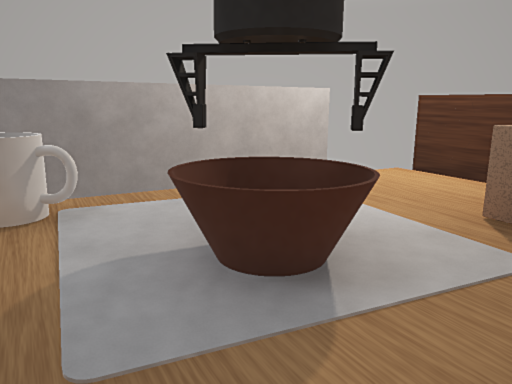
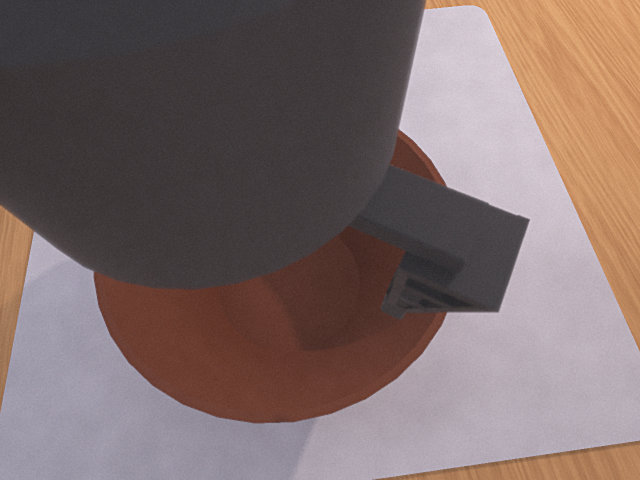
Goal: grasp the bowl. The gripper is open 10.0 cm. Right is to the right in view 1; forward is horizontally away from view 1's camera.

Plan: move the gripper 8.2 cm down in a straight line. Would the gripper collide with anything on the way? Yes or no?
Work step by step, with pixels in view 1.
Path of the gripper's tip: (275, 129) to (273, 243)
Height above the table: 9.8 cm to 1.6 cm
After 4.5 cm, a finger hits the bowl at (358, 197).
Answer: Yes
